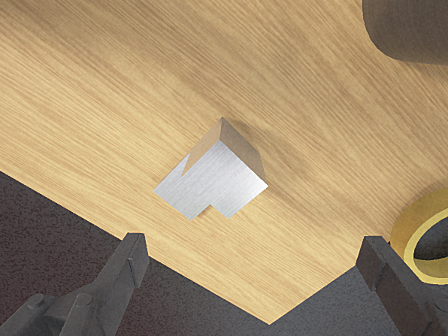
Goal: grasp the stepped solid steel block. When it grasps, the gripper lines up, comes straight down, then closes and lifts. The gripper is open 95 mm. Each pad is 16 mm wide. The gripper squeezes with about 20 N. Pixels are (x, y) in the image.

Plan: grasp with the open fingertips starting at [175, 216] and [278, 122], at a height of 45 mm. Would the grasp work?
Yes.
